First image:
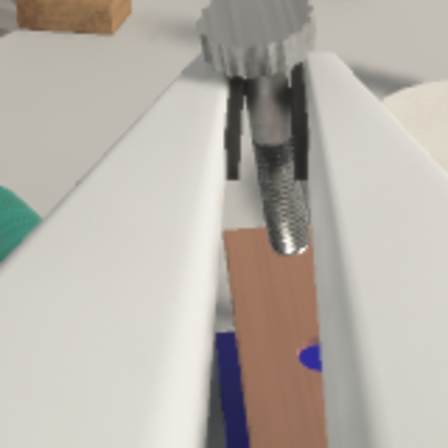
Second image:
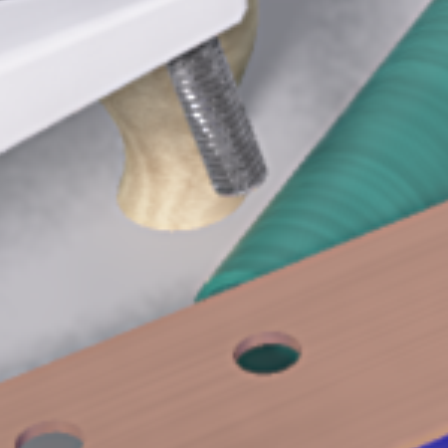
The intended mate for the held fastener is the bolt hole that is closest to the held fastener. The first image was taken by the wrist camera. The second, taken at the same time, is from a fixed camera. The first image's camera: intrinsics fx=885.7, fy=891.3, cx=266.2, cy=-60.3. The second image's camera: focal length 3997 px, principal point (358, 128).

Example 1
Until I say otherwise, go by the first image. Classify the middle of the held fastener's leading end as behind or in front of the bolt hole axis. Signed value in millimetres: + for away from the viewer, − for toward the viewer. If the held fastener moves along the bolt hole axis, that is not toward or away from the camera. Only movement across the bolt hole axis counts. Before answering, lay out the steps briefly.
The first image: tip at (289, 241), bolt hole at (321, 353)
The second image: tip at (241, 181), bolt hole at (267, 352)
Let g be the gap along the axis, d the offset away from the first image's camera, and s the offset to the right in the first image
s ≈ -4.7 mm
In the first image it looks 14.1 mm out along the axis: 0.75 g + 0.67 d + 0.01 s = 14.1
In the second image it looks -0.6 mm across the axis (right is positive): 0.97 d + 0.24 s = -0.6
Solving: g = 18.4 mm, d = 0.5 mm
Answer: 0.5

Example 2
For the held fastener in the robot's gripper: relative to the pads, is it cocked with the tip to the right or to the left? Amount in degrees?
7 degrees right

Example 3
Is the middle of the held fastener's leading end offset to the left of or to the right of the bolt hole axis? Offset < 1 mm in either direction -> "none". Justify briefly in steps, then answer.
Tip at (289, 241), bolt hole at (321, 353)
Gap along the axis ≈ 18.5 mm
Pushed straight in, it lands at (288, 349)
Its miss has a component of 32.2 px to the left
Scale that way ≈ 6.8 px/mm
Offset = 32.2 / 6.8 = 4.7 mm
Answer: Left

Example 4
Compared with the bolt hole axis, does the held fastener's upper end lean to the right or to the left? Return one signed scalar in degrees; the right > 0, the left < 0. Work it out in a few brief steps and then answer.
Tip at (289, 241)
30 mm back along its center line: (262, 67)
If it were straight, that would be at (291, 44)
The difference has a component of 26.9 px to the left
At about 7.75 px/mm, that's 26.9 / 7.75 = 3.5 mm
Its upper end leans asin(3.5 / 30) = 7° that way, so its tip points to the right
Answer: -7

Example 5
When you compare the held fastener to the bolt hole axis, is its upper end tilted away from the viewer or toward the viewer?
Toward
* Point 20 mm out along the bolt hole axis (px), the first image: (323, 235)
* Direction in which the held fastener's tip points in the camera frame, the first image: [0.13, 0.88, 0.46]
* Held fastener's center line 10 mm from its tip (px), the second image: (210, 100)
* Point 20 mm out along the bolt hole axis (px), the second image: (249, 195)
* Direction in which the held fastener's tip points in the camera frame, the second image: [0.29, 0.81, 0.52]
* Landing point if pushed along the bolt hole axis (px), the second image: (258, 325)
